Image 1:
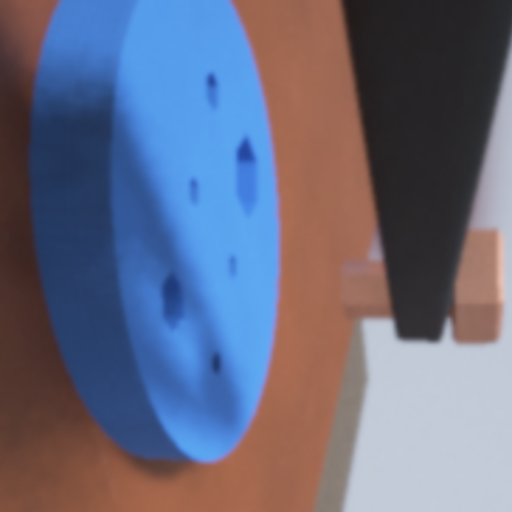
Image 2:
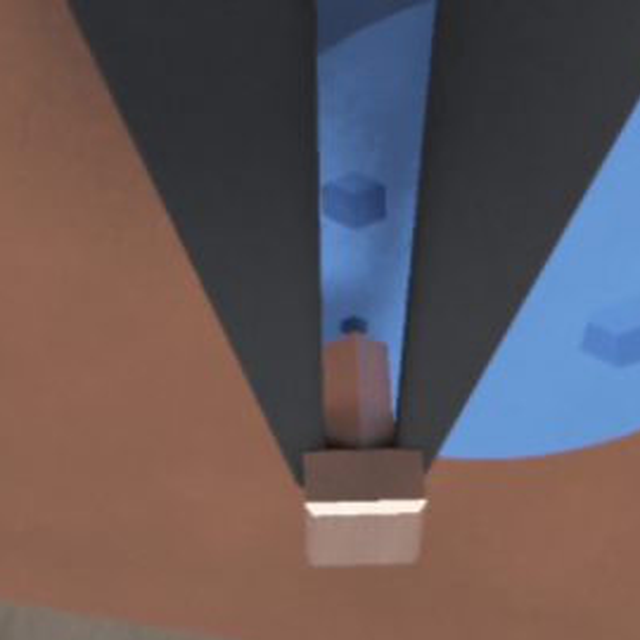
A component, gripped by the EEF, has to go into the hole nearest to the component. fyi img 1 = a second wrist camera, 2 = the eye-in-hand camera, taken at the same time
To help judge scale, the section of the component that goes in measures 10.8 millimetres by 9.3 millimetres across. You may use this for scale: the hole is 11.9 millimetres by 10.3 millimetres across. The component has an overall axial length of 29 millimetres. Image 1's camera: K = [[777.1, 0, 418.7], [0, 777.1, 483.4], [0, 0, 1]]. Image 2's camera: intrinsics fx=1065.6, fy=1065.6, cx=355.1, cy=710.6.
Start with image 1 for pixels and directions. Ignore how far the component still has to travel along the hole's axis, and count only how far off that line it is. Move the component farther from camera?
Yes
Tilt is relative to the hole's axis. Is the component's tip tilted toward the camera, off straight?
Yes.
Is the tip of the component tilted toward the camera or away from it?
toward
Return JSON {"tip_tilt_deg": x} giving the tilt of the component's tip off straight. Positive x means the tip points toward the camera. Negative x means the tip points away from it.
{"tip_tilt_deg": 2}
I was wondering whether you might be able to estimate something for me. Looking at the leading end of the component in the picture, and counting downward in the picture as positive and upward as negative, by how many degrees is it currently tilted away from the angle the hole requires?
+3°
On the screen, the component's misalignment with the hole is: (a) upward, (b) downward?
(a) upward
